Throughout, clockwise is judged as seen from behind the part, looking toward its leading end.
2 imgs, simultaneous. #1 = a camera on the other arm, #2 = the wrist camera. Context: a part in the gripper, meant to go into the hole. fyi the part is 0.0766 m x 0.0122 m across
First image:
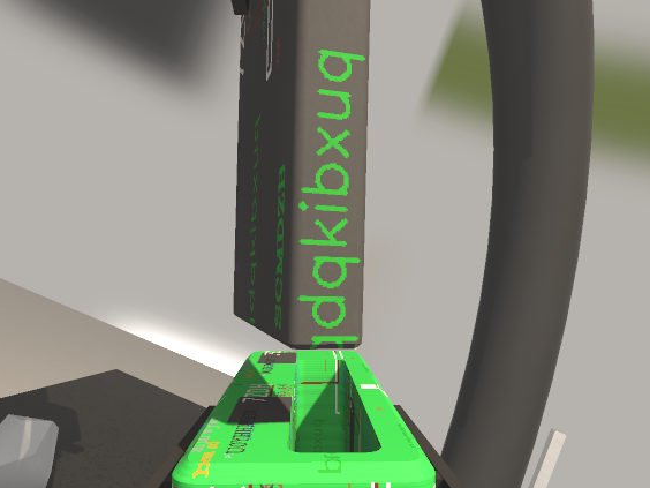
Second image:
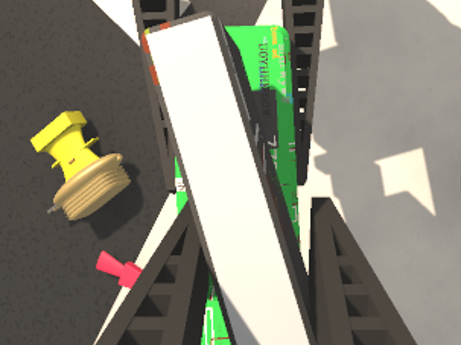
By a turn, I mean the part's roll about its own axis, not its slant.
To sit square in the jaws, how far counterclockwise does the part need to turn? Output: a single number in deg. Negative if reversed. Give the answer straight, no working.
-18
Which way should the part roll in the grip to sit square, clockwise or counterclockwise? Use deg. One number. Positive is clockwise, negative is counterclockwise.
18
